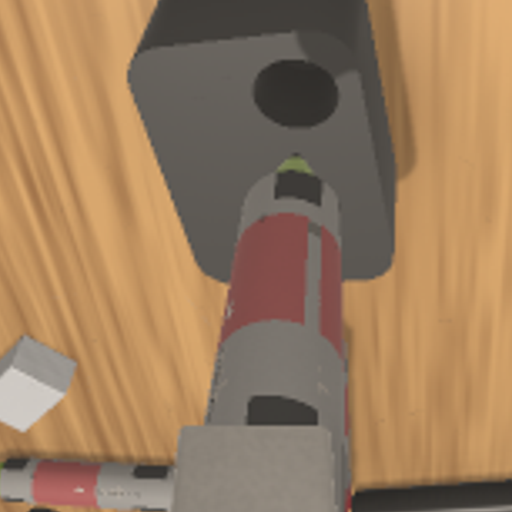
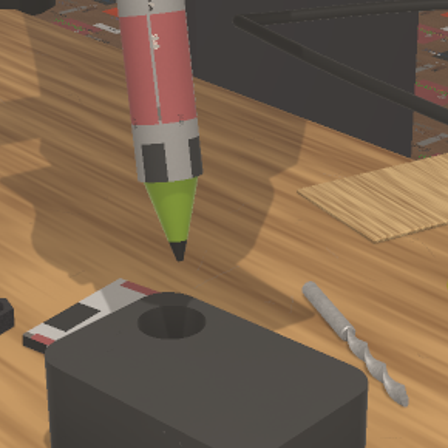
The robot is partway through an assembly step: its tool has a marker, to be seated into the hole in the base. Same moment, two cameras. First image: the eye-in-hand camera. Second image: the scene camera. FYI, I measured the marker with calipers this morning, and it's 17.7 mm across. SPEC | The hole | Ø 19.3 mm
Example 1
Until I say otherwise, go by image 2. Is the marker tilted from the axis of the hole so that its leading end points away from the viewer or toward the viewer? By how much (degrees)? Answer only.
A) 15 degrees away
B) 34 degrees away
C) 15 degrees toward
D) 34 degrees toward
C
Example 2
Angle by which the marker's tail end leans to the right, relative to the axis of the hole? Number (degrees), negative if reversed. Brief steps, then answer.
Leading end at [180, 260]
50 mm back along its center line: [159, 77]
If it were straight, that would be at [176, 86]
The difference has a component of 16.5 px to the left
At about 3.84 px/mm, that's 16.5 / 3.84 = 4.3 mm
Its tail end leans asin(4.3 / 50) = 5° that way, so its leading end points to the right
So: -5
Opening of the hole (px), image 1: [295, 94]
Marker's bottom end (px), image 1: [296, 156]
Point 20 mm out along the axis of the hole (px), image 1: [284, 153]
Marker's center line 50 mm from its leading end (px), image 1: [284, 299]
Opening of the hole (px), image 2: [171, 322]
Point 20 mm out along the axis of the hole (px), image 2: [169, 257]
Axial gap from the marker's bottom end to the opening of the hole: 19.0 mm
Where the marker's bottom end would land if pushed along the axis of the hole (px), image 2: [181, 321]
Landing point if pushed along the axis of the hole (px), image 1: [305, 100]
